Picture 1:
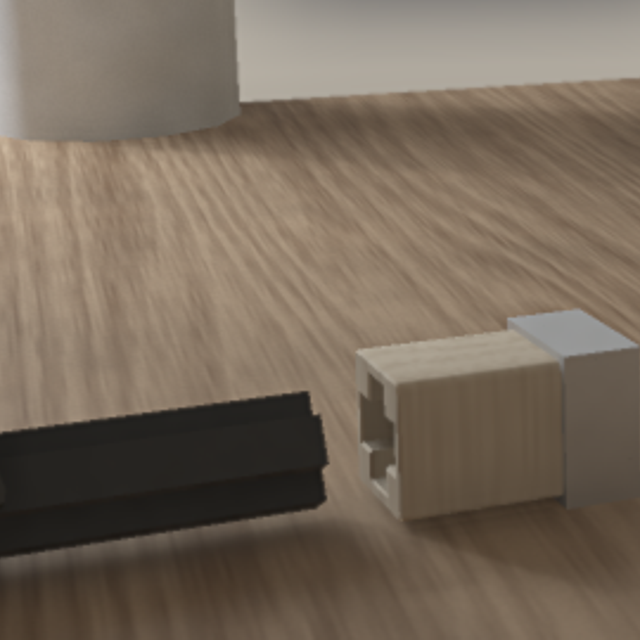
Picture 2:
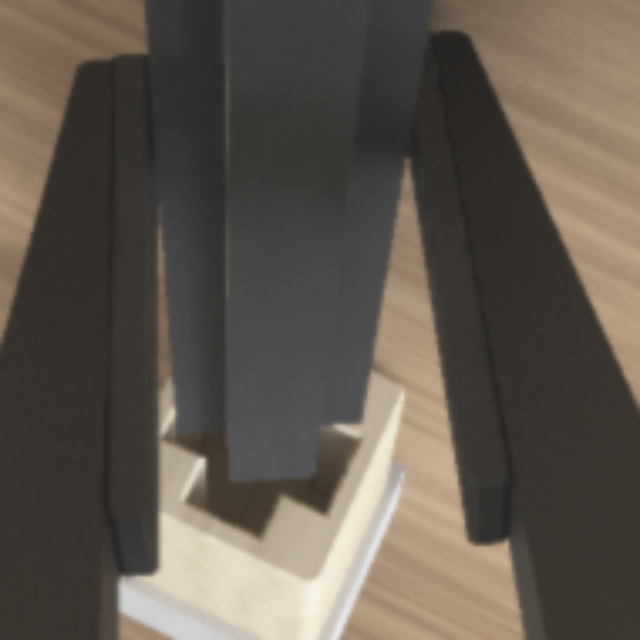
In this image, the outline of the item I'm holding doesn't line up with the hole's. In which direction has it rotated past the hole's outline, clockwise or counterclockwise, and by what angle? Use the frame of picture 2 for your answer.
Counterclockwise, 29°.

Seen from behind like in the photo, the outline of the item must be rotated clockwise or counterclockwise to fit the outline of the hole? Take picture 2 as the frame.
clockwise

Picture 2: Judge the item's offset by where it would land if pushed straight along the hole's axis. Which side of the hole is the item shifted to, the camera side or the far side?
The far side, 0.9 mm.

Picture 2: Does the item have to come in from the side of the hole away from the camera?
Yes
